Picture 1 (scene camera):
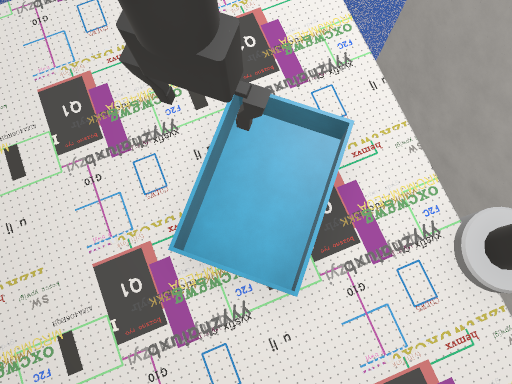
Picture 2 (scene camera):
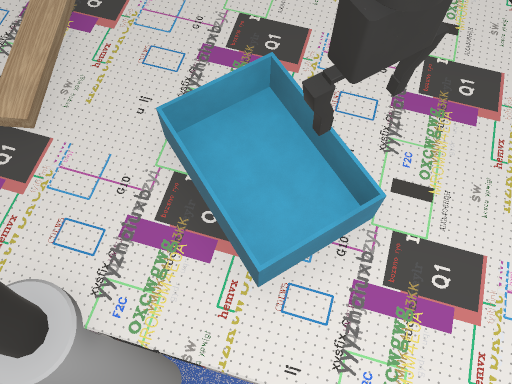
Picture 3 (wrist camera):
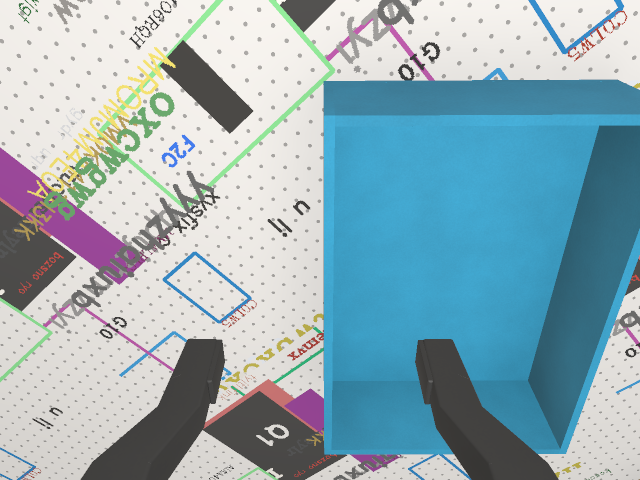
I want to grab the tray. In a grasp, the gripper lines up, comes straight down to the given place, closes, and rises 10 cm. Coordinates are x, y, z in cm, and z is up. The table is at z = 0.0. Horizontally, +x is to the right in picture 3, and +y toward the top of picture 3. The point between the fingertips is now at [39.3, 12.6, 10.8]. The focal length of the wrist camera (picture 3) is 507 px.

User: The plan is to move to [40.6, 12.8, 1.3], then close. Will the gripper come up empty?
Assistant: No

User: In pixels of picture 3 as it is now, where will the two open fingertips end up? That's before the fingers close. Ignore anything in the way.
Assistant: [280, 211] and [410, 211]

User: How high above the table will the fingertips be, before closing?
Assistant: 1.3 cm

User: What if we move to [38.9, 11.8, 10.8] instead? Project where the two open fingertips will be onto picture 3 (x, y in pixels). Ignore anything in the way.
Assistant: [212, 368] and [400, 368]

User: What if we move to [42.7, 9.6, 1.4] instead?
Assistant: [324, 268] and [446, 268]

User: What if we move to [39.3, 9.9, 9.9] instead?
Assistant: [234, 388] and [405, 389]
